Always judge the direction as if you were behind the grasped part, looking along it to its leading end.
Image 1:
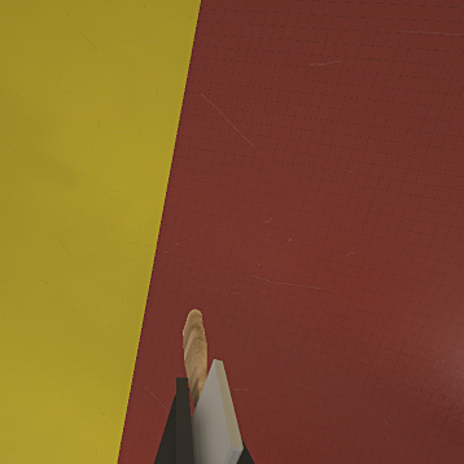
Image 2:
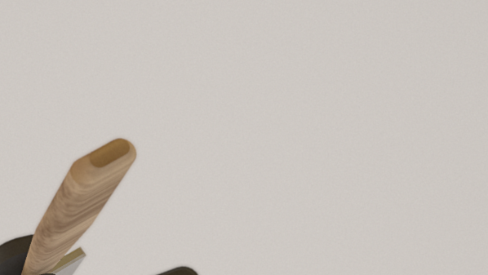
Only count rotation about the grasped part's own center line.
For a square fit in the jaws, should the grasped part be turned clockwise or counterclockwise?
counterclockwise

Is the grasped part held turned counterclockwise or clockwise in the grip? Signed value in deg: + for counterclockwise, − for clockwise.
-16.6

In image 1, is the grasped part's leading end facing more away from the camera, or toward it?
away
